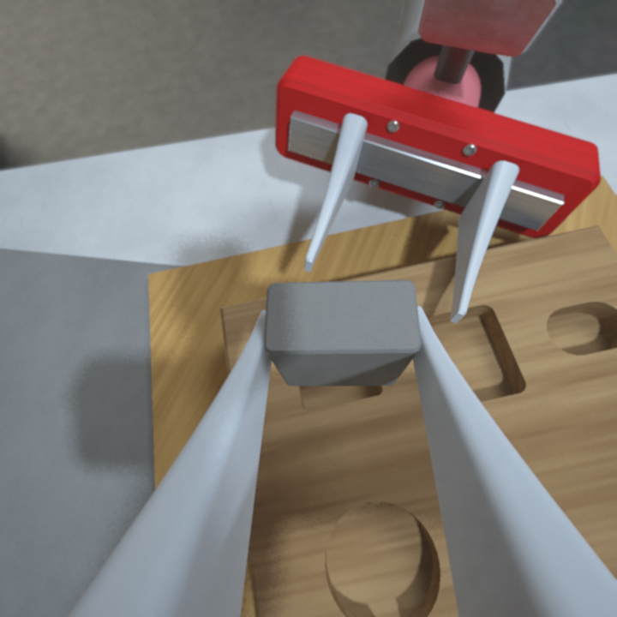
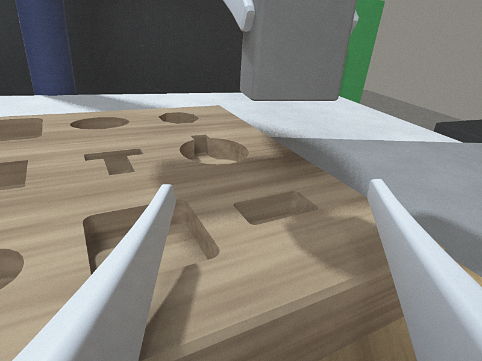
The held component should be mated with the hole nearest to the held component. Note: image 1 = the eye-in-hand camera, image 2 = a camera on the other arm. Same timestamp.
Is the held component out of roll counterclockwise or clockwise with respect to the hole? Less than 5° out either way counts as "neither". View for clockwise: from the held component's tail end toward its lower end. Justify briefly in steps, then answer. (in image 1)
Across its lower end, its midline runs from (287, 359) to (392, 358)
Matched to the hole, that would run from (288, 369) to (390, 347)
So it's rolled about 12° clockwise
Final answer: Clockwise

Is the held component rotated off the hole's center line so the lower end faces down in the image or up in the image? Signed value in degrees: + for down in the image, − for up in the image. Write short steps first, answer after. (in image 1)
Lower end at (339, 358)
30 mm back along its center line: (340, 323)
If it were straight, that would be at (338, 321)
The difference has a component of 2.5 px down in the image
At about 4.27 px/mm, that's 2.5 / 4.27 = 0.6 mm
Its tail end leans asin(0.6 / 30) = 1° that way, so its lower end points up in the image
Final answer: -1

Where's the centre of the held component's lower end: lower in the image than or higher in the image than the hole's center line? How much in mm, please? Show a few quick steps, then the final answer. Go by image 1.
Lower end at (339, 358), hole at (338, 382)
Gap along the axis ≈ 43.8 mm
Pushed straight in, it lands at (340, 388)
Its miss has a component of 6.6 px down in the image
Scale that way ≈ 2.51 px/mm
Offset = 6.6 / 2.51 = 2.6 mm
Final answer: 2.6 mm lower
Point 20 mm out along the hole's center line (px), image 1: (338, 370)
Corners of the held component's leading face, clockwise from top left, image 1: (288, 335), (390, 333), (394, 383), (287, 384)
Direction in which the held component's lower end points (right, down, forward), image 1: [0.07, 0.38, 0.92]
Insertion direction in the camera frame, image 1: [0.08, 0.39, 0.92]
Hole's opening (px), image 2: (276, 206)
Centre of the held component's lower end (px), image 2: (288, 96)
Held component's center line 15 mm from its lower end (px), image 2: (293, 50)
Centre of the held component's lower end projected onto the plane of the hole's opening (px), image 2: (272, 203)
